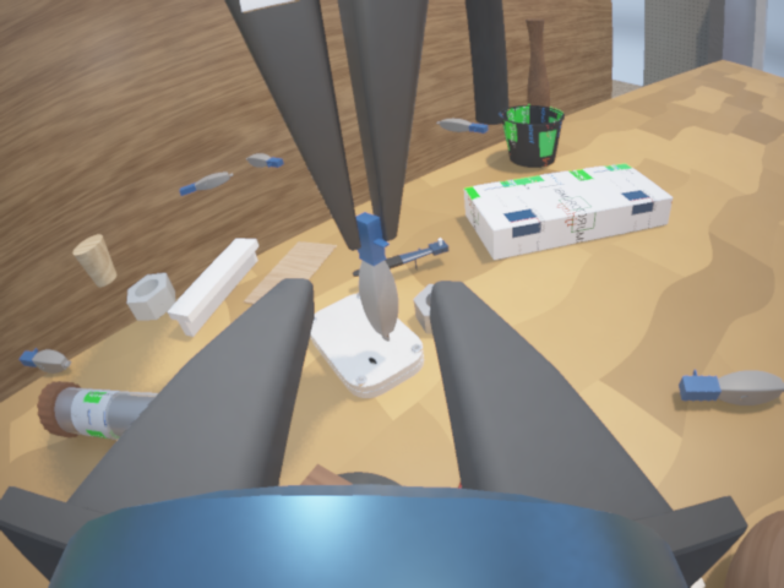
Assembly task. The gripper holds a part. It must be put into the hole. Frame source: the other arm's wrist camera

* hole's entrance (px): [372, 361]
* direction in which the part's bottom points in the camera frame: [0.13, 0.80, 0.58]
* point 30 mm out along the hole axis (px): [361, 315]
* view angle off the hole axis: 43 degrees
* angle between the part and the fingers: 0 degrees
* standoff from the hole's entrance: 0.0104 m
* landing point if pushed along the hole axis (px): [389, 353]
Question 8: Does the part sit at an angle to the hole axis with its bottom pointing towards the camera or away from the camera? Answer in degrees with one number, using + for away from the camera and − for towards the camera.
-2
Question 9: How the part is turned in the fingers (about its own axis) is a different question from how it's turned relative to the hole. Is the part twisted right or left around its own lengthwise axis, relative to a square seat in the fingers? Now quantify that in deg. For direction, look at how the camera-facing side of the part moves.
Can't tell exactly from this view: somewhere between 4 degrees left and 31 degrees right. I'd look again from closer, or from another side.
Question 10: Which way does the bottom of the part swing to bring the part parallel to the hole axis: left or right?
right
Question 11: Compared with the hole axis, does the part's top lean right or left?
right
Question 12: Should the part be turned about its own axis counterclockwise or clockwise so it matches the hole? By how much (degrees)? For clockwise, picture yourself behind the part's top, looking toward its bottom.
Unclear from this view: somewhere between 40 degrees clockwise and 5 degrees clockwise. A closer look or another angle would help.
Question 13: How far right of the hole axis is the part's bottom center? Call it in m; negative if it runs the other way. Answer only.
0.0085
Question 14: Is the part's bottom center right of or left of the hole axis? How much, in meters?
0.0085 m right
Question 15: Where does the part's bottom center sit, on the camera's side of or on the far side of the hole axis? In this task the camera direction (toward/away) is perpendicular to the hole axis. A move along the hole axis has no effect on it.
far side
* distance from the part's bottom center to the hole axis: 0.0088 m
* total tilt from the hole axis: 3 degrees
